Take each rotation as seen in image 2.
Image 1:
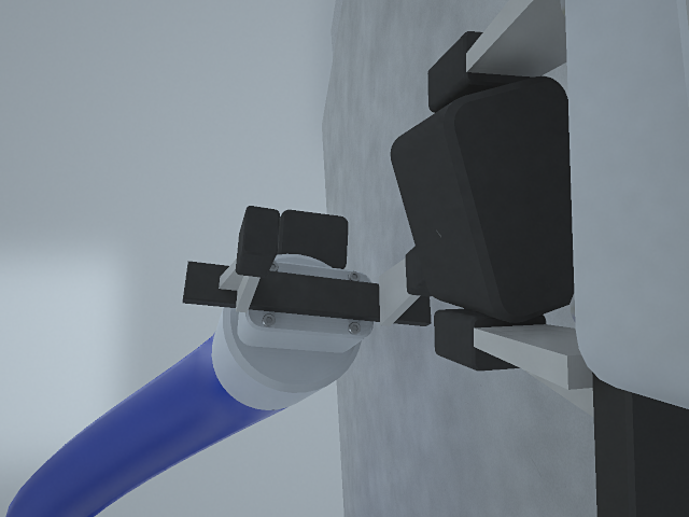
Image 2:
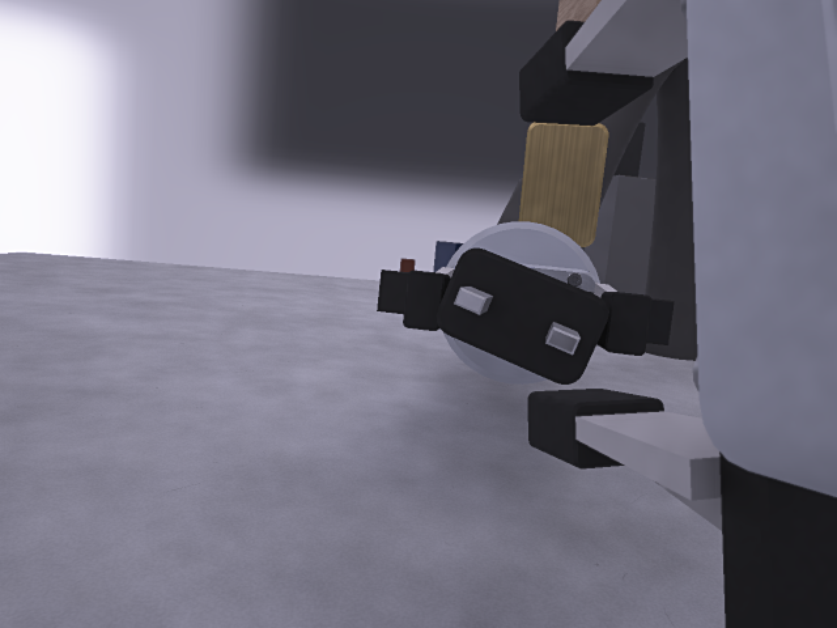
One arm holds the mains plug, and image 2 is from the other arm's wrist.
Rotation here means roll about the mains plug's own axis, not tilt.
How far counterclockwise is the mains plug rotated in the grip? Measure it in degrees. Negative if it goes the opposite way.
-16
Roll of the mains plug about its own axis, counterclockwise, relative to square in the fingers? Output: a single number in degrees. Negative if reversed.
-16
